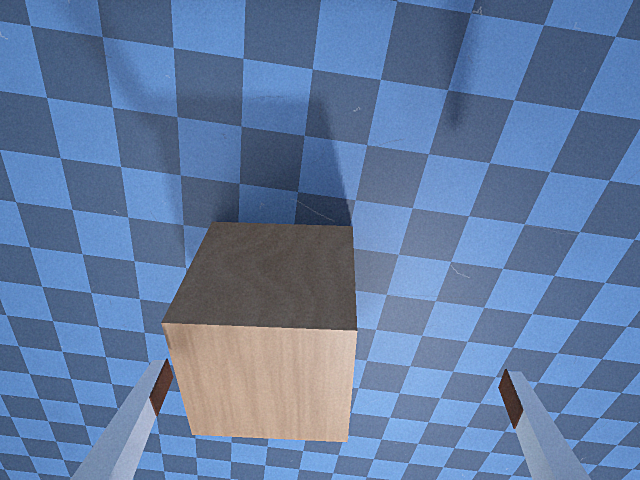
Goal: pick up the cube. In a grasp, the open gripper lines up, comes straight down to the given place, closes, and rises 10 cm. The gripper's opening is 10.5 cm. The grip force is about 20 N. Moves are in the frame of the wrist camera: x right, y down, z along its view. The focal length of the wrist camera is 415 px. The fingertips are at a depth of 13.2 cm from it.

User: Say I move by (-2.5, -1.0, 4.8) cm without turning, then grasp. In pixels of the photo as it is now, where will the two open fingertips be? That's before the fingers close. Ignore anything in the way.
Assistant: (152, 310) and (393, 317)

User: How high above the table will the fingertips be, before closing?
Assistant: 2.5 cm

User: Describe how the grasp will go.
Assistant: It's held firmly, and lifts cleanly.
